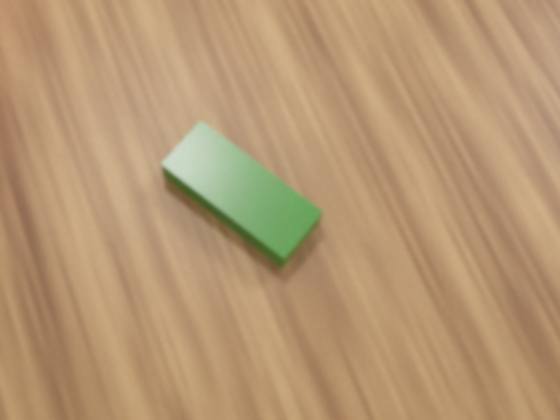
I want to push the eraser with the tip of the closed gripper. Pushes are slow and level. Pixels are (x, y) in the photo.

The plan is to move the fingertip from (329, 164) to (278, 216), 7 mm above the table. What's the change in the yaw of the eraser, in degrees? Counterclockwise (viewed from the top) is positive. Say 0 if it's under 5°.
-34
